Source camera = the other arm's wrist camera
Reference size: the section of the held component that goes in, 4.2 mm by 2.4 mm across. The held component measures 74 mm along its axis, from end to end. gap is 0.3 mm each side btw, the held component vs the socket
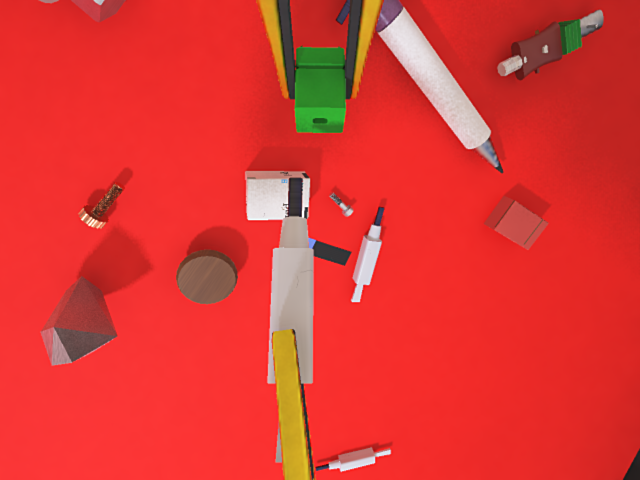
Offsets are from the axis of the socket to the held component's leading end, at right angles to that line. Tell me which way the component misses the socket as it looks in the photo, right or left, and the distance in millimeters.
Left, 7.3 millimeters
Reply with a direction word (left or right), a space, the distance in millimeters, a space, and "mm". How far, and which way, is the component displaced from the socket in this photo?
left 7.3 mm
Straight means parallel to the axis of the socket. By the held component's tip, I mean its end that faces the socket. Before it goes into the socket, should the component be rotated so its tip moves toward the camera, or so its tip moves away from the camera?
It should be rotated so its tip moves toward the camera.
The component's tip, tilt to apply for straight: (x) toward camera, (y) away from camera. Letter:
x
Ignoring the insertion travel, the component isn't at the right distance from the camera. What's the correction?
Move it farther from the camera.
